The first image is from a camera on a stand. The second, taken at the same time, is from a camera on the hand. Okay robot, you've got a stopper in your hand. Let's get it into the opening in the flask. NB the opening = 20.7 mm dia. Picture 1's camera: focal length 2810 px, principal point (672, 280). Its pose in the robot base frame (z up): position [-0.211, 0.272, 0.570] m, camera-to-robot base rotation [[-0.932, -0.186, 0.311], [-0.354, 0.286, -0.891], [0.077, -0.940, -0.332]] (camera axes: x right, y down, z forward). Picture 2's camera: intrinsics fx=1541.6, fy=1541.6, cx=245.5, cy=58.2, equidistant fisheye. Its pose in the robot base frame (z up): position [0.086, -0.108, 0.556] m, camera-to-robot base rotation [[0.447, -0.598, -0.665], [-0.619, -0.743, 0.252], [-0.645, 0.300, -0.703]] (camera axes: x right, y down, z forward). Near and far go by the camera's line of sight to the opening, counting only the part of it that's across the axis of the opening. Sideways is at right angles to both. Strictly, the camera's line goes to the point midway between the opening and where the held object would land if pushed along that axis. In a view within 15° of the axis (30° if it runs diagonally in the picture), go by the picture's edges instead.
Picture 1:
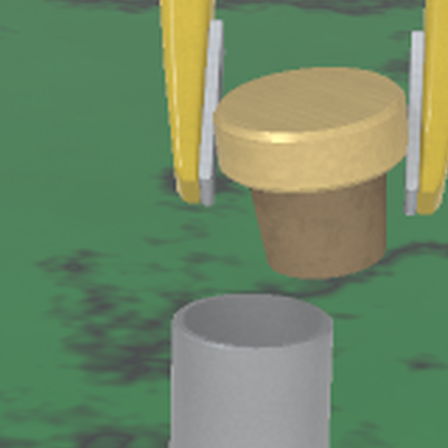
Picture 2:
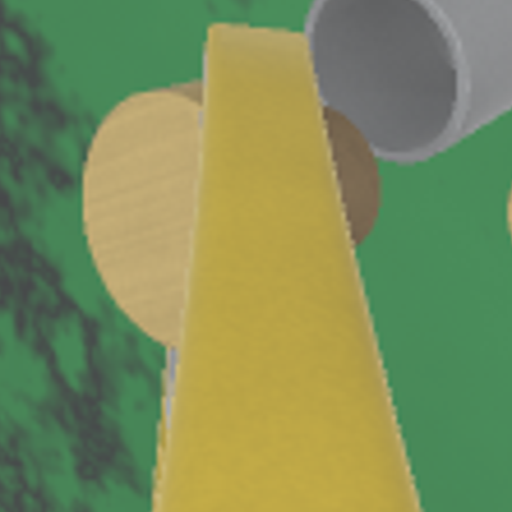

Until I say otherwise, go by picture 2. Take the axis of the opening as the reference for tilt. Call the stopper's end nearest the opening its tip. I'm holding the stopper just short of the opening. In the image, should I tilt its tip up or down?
Up

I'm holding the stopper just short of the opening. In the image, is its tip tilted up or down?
Down

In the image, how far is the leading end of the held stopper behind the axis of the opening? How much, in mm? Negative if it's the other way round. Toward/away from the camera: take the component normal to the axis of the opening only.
+7.0

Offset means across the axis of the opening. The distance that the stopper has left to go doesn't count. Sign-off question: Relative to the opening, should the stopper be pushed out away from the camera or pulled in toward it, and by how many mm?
In toward the camera, 7.0 mm
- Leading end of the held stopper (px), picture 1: (326, 253)
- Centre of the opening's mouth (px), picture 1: (253, 319)
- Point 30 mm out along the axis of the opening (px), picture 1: (258, 125)
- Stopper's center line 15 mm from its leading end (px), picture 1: (315, 159)
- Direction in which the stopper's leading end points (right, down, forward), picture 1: [0.05, 0.90, 0.42]
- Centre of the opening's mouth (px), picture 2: (381, 68)
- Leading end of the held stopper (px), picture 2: (320, 179)
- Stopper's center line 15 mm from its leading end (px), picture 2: (228, 207)
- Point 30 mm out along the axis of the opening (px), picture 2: (208, 158)
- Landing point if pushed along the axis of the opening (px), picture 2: (374, 148)
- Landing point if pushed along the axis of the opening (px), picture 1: (324, 319)

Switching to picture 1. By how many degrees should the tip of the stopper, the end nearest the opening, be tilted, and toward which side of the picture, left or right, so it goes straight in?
8.1° to the left
